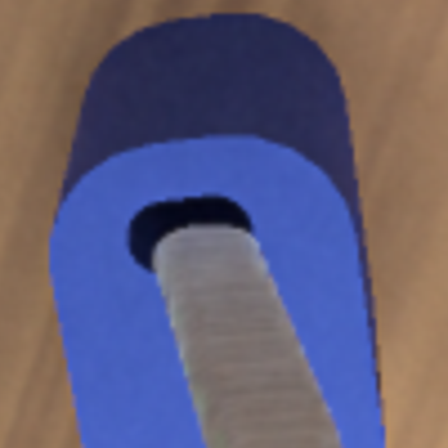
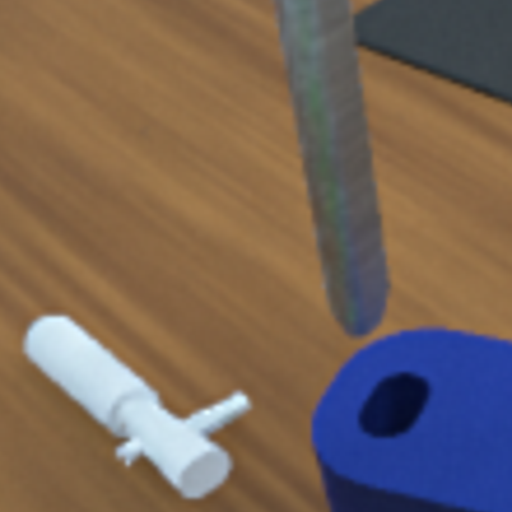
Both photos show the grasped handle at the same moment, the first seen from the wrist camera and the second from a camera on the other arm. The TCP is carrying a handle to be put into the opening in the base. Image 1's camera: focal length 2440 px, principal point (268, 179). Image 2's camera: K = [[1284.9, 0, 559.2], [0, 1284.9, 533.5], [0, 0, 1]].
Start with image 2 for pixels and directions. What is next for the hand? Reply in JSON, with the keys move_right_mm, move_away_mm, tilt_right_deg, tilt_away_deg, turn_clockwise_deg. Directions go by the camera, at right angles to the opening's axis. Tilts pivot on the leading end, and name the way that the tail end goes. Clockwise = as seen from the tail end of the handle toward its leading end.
{"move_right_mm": 1.8, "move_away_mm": -3.3, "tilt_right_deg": -2, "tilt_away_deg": -9, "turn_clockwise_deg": -6}
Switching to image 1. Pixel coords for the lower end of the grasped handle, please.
(201, 242)
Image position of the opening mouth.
(189, 235)
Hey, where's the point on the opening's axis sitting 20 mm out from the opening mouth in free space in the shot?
(180, 327)
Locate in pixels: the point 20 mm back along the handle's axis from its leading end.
(229, 320)
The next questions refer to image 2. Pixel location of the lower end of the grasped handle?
(364, 326)
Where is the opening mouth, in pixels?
(394, 404)
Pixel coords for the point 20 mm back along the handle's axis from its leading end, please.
(338, 163)
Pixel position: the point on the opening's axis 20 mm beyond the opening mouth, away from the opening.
(370, 272)
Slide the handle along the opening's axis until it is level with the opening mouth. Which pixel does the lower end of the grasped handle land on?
(376, 389)
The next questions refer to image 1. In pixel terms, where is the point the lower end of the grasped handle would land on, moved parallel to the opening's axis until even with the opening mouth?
(204, 199)
